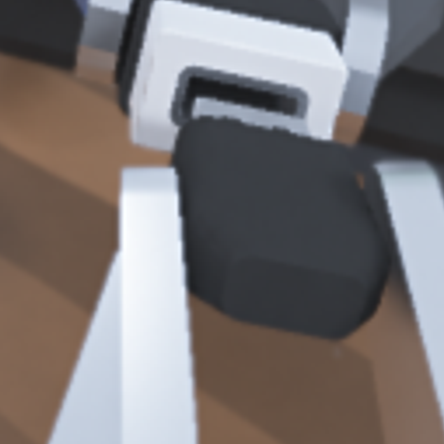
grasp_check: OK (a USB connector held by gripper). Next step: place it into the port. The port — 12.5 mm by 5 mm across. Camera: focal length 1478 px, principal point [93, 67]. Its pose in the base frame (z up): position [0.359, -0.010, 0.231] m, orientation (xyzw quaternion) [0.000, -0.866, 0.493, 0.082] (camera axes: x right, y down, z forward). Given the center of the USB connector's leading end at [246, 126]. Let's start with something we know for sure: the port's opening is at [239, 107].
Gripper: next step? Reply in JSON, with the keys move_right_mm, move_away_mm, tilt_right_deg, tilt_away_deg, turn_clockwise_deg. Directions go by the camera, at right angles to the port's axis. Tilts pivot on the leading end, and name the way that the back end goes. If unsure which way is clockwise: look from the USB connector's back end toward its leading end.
{"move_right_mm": -0.2, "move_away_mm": -0.2, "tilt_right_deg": 0, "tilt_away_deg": 0, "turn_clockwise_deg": 0}

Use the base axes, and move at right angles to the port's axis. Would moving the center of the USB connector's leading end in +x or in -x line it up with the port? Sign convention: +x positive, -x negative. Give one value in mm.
0.2

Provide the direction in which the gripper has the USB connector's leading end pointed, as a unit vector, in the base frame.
[-0.12, -0.97, -0.22]

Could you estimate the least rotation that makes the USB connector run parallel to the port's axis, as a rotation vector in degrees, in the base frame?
[0, 0, 0]

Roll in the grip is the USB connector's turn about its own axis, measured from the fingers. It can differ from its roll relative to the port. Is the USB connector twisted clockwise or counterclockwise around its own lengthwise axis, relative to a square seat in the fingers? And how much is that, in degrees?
14° clockwise

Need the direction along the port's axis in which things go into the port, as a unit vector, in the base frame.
[-0.12, -0.97, -0.22]

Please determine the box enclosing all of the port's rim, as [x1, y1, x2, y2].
[178, 74, 300, 139]

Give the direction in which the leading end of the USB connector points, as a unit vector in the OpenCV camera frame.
[0.01, -0.30, 0.95]

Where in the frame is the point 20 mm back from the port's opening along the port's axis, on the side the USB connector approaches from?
[257, 173]

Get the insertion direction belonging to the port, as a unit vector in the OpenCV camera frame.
[0.01, -0.30, 0.95]

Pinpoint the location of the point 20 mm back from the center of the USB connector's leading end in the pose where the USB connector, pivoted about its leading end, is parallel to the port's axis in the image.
[265, 198]

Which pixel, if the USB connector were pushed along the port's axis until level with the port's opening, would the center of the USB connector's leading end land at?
[241, 108]
